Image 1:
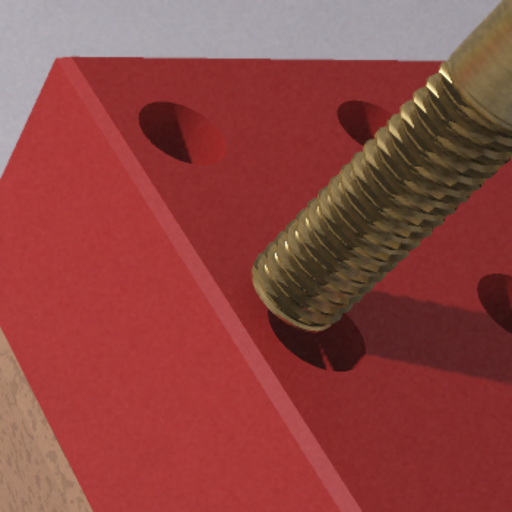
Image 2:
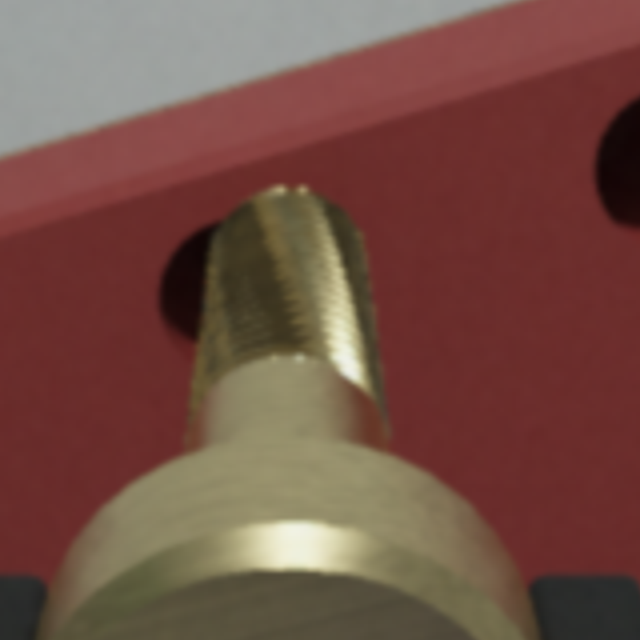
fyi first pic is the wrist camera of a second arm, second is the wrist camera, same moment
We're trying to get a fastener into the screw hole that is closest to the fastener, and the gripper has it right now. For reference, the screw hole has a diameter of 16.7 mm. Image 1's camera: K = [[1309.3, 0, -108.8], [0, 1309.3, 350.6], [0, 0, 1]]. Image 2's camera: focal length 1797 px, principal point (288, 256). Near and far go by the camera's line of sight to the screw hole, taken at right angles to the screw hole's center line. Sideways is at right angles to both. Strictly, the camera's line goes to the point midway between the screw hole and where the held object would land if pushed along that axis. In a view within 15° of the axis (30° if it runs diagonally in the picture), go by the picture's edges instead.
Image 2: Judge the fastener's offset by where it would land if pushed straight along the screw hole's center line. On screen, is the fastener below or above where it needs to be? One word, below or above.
above
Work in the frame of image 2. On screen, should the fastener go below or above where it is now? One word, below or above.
below
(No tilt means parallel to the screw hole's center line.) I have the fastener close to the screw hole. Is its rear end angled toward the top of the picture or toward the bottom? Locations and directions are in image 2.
Bottom
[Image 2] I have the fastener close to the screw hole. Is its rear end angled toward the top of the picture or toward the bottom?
Bottom
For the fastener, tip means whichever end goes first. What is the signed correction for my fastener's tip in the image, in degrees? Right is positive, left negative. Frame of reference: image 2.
-3°
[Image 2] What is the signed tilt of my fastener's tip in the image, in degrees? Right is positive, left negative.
3°
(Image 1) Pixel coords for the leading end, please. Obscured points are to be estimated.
(290, 294)
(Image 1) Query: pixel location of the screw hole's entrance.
(316, 330)
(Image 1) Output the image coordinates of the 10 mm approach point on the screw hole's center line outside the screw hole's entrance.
(350, 287)
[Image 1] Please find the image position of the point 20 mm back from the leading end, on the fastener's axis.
(375, 211)
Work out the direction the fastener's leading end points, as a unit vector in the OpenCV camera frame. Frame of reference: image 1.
[-0.40, 0.58, 0.71]
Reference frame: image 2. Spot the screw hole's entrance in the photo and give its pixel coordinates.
(240, 298)
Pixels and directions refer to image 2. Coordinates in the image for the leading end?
(287, 259)
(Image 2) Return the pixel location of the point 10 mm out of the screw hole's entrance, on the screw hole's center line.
(241, 321)
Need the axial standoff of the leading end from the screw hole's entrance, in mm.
2
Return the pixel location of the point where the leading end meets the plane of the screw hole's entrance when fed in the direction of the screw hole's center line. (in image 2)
(287, 255)
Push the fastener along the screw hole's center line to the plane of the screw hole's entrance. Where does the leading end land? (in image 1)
(283, 303)
